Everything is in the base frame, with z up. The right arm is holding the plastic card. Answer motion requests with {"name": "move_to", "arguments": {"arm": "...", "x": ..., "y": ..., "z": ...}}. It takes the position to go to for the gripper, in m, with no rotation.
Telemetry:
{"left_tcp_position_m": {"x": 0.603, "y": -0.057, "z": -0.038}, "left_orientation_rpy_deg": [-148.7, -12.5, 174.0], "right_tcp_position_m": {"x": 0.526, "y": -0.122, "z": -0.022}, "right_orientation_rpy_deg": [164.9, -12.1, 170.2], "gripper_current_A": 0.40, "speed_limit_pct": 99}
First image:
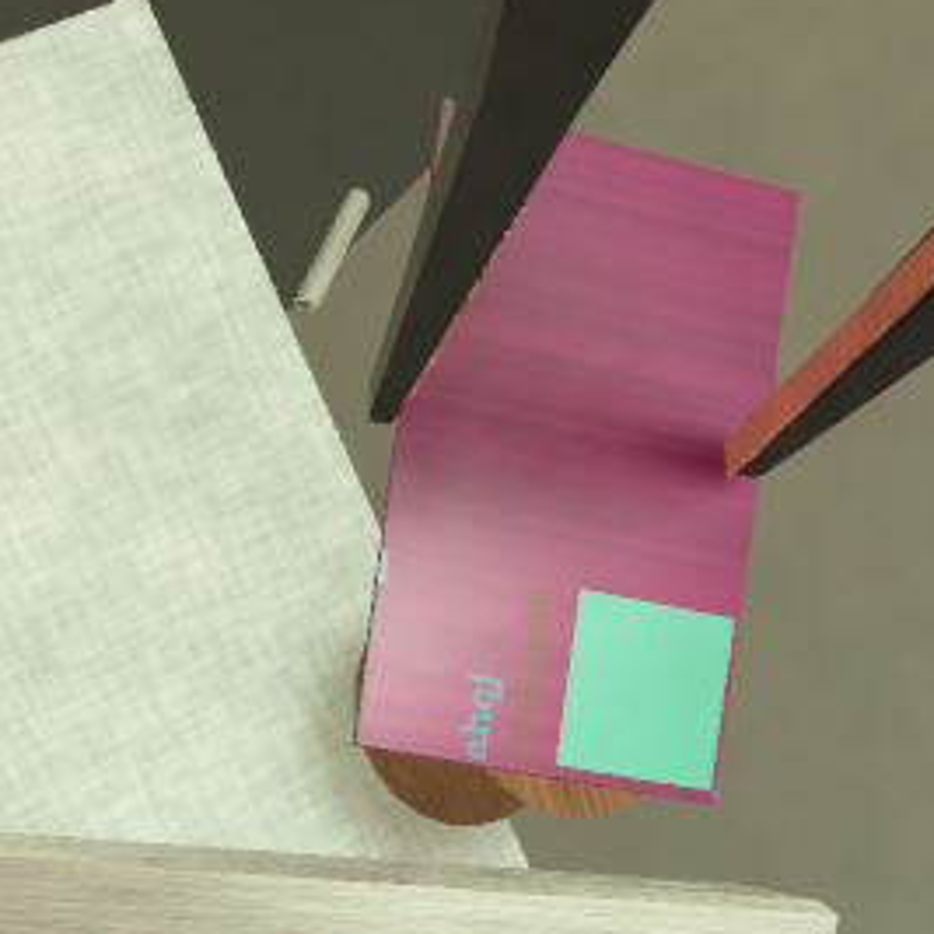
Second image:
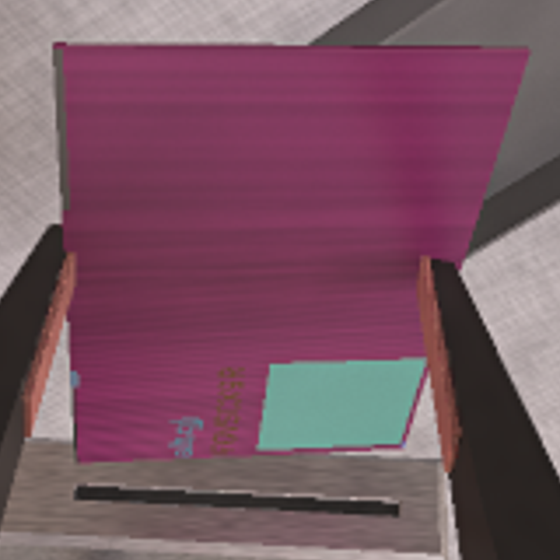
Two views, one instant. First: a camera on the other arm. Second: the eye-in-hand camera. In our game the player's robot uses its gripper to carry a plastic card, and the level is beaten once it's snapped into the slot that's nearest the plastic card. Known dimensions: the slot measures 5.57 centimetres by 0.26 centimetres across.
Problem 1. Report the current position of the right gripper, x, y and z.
{"x": 0.526, "y": -0.122, "z": -0.022}

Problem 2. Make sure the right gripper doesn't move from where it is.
{"name": "move_to", "arguments": {"arm": "right", "x": 0.526, "y": -0.122, "z": -0.022}}
